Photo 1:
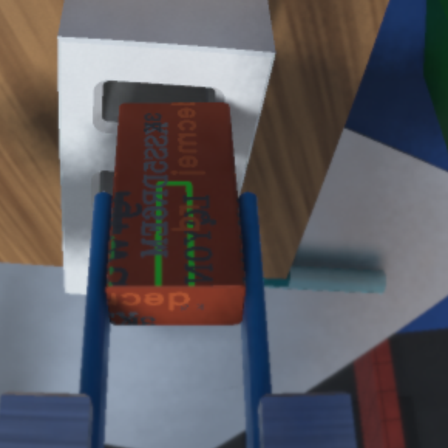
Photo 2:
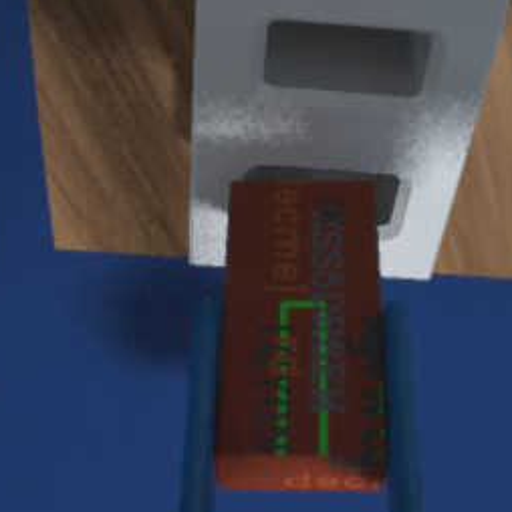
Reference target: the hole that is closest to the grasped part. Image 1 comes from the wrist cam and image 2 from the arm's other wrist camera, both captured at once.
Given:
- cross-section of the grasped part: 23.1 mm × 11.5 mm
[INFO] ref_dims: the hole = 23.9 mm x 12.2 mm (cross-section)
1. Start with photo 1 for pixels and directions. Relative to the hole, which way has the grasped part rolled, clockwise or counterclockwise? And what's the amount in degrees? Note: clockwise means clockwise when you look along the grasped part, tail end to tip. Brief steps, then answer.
Across its tip, its midline runs from (120,123) to (228,122)
Matched to the hole, that would run from (120,119) to (228,126)
So it's rolled about 6° counterclockwise
Answer: counterclockwise, 6 degrees
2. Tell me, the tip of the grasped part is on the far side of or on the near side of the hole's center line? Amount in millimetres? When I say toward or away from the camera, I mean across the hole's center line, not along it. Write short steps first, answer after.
Photo 1: tip at (174,122), hole at (157,110)
Photo 2: tip at (302,202), hole at (324,204)
Let g be the gap along the axis, d the offset away from photo 1's camera, and s the offset to the right in photo 1
s ≈ 3.6 mm
In photo 1 it looks 2.5 mm out along the axis: 0.7 g + 0.71 d - 0.01 s = 2.5
In photo 2 it looks -0.4 mm out along the axis: 0.71 g - 0.7 d - 0.04 s = -0.4
Solving: g = 1.6 mm, d = 2.0 mm
Answer: far side, 2.0 mm
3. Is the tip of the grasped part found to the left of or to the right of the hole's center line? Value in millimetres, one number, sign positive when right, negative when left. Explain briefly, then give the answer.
Tip at (174,122), hole at (157,110)
Gap along the axis ≈ 1.6 mm
Pushed straight in, it lands at (174,117)
Its miss has a component of 17.0 px right
Scale that way ≈ 4.69 px/mm
Offset = 17.0 / 4.69 = 3.6 mm
Answer: 3.6
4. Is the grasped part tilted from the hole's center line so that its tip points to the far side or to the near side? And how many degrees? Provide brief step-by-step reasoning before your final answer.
If it were straight, the grasped part would be seen about 46° from end-on
It's seen about 41° from end-on
Its tail end leans 46 - 41 = 5° to the near side, so its tip points to the far side
Answer: far side, 5 degrees
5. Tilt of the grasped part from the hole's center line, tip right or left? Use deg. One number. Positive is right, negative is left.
0
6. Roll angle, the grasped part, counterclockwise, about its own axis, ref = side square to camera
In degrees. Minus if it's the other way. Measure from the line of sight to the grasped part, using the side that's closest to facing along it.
0
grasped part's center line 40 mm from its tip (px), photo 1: (175,272)
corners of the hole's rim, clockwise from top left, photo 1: (102,85), (217,94), (209,134), (100,127)
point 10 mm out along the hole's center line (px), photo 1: (156,145)
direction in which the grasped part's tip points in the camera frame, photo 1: [-0.01, -0.70, 0.71]
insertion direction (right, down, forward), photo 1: [0.00, -0.76, 0.65]
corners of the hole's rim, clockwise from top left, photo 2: (254,172), (402,183), (390,234), (250,224)
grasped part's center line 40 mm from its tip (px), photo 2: (301,424)
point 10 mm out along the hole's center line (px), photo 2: (325,249)
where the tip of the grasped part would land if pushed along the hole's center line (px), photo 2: (302,195)
